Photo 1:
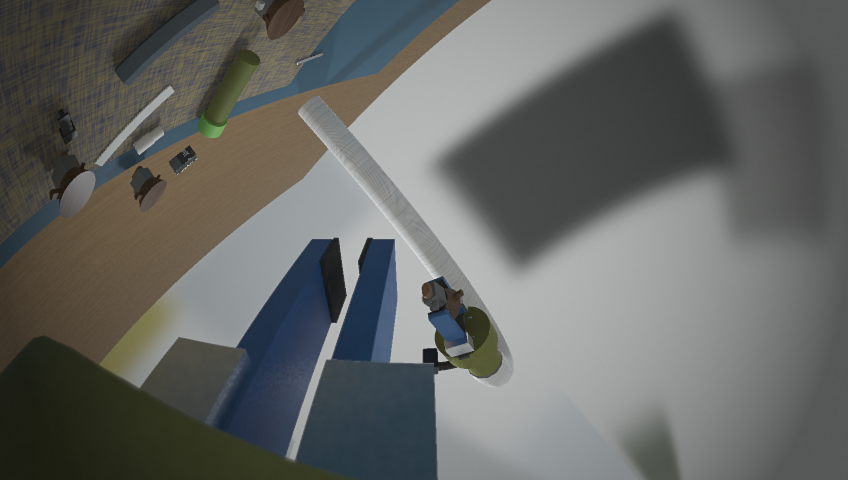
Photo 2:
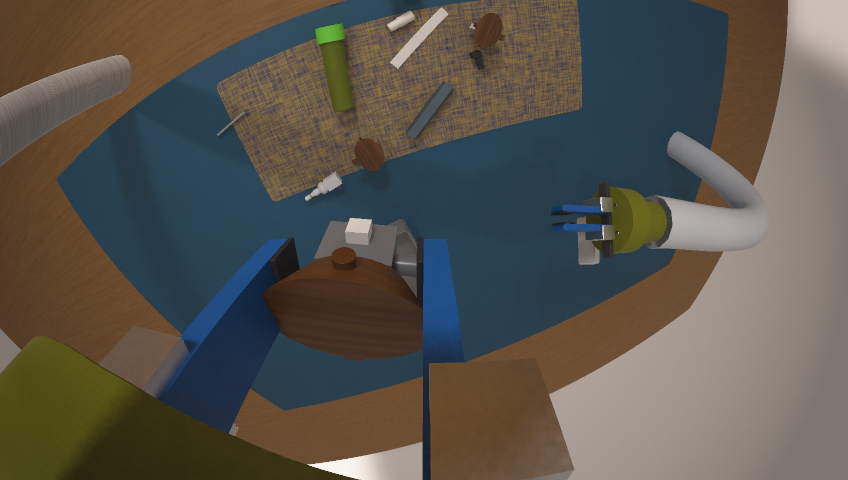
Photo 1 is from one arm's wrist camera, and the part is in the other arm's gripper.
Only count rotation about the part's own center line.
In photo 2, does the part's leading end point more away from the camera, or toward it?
Away
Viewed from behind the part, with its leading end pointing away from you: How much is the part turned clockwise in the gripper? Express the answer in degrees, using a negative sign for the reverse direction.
5
